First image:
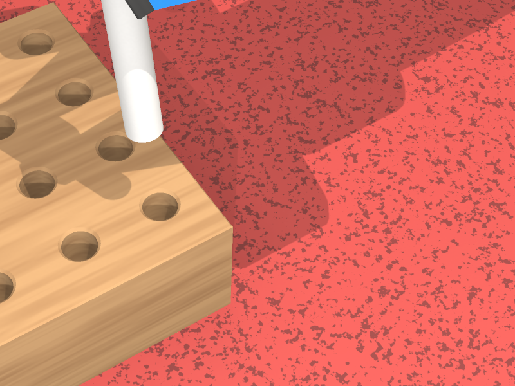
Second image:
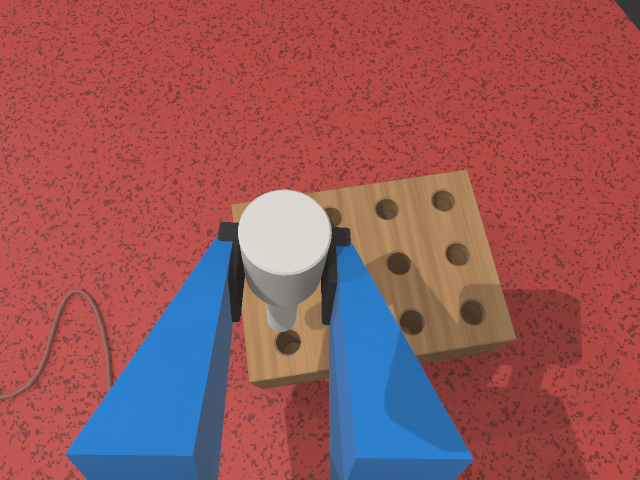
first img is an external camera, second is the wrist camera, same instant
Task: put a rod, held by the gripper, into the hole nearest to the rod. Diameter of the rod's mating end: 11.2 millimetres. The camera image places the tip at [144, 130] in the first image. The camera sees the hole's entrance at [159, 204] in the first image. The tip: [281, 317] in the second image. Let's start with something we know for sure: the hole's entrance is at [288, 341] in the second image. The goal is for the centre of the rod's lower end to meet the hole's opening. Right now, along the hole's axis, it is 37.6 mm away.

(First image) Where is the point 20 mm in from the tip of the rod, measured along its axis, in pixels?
[136, 80]

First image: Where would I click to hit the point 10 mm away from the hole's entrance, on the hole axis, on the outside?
[158, 185]

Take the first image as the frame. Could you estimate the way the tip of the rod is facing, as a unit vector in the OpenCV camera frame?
[0.04, 0.67, 0.74]

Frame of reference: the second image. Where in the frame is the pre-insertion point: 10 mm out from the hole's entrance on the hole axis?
[286, 338]

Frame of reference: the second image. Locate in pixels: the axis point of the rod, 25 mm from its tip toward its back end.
[282, 300]

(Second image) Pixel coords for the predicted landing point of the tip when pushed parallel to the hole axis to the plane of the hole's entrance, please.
[288, 334]

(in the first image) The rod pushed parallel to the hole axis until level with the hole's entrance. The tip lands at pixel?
[149, 207]

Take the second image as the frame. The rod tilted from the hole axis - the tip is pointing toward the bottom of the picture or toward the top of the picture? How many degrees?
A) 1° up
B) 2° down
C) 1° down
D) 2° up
B

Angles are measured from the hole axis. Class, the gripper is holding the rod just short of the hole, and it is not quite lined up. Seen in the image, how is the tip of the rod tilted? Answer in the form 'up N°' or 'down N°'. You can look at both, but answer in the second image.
down 2°

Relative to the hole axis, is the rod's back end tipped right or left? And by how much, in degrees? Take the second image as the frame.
6° right

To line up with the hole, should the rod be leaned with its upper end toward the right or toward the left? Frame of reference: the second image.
Its upper end should be leaned toward the left.

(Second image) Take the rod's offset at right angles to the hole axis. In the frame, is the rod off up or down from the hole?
up

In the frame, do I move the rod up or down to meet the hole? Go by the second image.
down

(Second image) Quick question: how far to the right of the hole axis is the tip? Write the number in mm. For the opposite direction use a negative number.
0

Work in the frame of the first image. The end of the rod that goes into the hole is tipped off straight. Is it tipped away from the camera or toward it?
toward

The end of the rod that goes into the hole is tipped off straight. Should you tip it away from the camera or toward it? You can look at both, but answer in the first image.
away

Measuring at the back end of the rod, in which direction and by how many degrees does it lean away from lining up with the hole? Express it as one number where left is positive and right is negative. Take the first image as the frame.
+4°

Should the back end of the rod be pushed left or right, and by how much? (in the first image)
Right, 4°
